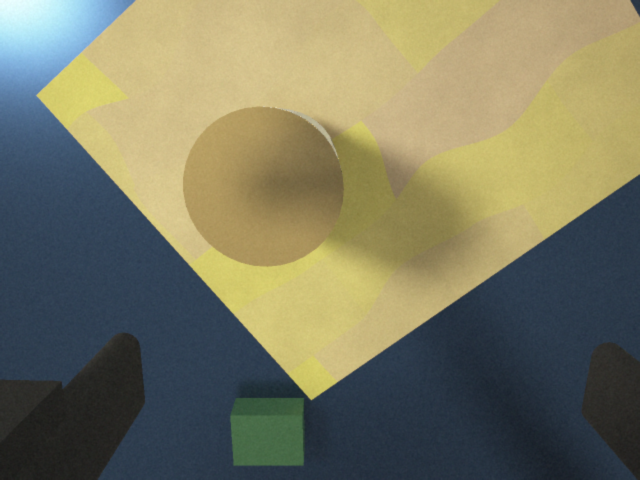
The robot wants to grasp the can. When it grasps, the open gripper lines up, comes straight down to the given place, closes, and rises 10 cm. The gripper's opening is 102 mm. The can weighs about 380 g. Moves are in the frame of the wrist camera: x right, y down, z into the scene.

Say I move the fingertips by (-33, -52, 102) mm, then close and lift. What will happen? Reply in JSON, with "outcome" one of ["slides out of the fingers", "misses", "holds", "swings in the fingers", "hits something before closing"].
{"outcome": "misses"}

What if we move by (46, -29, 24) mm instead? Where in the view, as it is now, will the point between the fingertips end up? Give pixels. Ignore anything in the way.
(517, 247)

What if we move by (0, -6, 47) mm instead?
(350, 315)

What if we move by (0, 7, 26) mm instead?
(354, 371)

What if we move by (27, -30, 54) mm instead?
(424, 243)

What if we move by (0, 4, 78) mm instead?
(345, 328)

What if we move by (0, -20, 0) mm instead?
(363, 288)

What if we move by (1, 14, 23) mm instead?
(359, 399)
